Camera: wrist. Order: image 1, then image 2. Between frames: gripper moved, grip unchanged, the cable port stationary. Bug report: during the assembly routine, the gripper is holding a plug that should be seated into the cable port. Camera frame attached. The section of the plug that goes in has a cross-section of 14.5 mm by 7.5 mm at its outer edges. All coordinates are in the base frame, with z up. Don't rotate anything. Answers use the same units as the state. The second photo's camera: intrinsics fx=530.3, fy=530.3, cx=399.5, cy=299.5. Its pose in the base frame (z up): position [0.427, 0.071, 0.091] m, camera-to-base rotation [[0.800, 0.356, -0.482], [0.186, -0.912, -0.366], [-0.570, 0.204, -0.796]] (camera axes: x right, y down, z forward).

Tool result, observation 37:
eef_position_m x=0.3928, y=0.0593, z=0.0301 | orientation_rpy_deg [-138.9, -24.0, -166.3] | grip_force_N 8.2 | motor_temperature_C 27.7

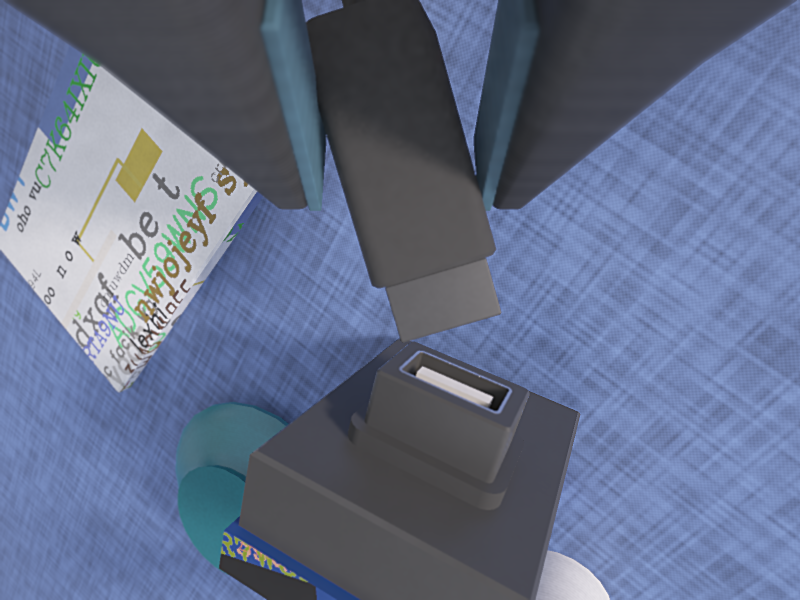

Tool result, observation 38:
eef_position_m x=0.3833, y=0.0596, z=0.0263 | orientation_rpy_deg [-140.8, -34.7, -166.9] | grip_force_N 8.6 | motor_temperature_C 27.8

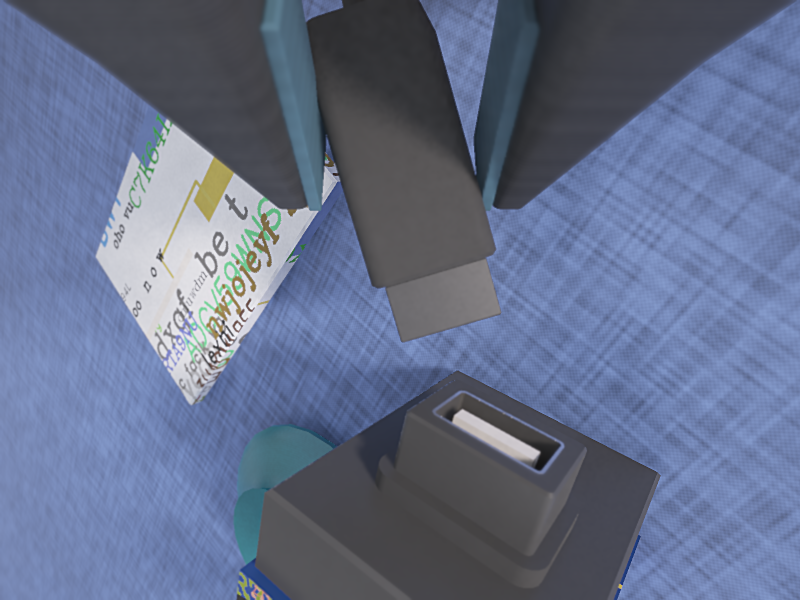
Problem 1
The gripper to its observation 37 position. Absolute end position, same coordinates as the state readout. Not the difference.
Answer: x=0.3928, y=0.0593, z=0.0301

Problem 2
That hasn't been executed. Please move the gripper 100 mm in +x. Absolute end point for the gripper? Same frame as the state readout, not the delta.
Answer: x=0.4833, y=0.0596, z=0.0263

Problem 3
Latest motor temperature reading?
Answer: 27.8 C
